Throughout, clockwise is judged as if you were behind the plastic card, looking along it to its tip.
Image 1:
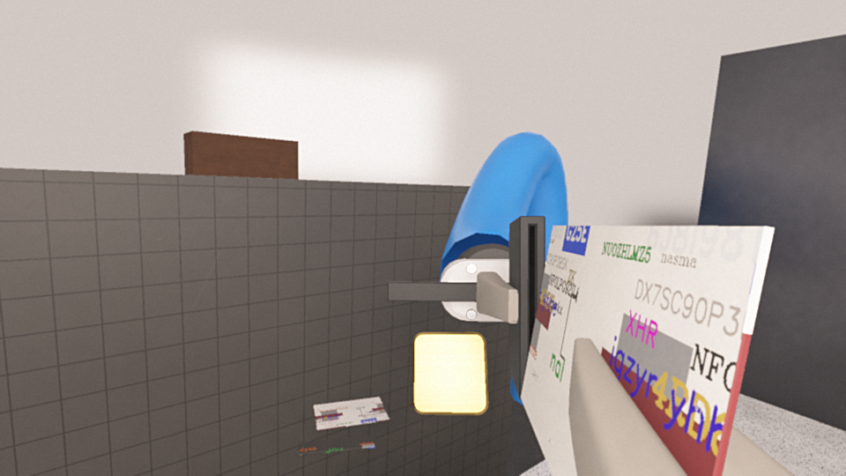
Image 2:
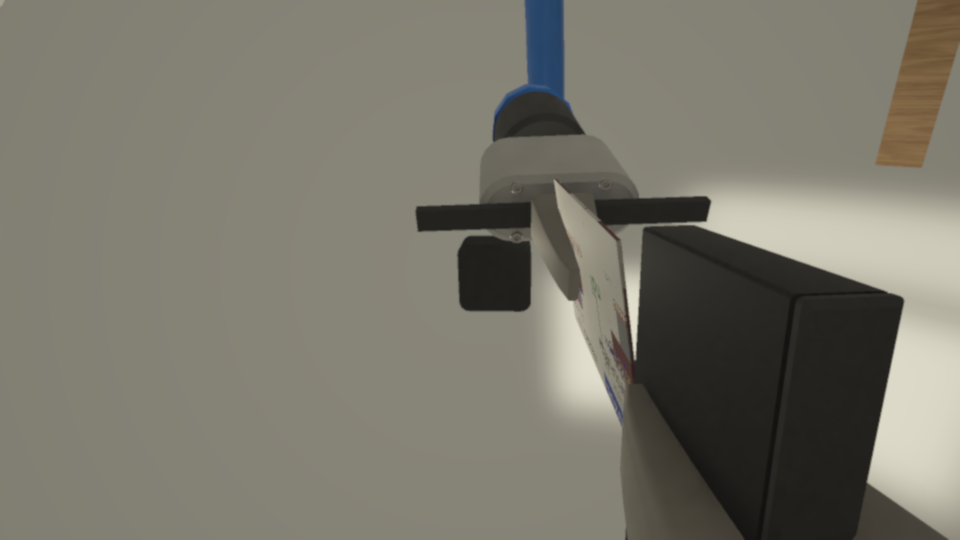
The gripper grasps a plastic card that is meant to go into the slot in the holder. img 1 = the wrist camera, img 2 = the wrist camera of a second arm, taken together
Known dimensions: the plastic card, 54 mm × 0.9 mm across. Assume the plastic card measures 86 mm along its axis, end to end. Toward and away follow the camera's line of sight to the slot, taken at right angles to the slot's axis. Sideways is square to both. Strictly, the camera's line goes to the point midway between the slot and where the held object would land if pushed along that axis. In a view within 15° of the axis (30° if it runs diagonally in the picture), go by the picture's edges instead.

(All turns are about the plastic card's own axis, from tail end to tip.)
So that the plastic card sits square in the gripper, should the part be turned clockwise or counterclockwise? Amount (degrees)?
9° counterclockwise
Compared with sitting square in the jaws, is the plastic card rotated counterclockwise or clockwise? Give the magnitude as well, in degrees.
9° clockwise
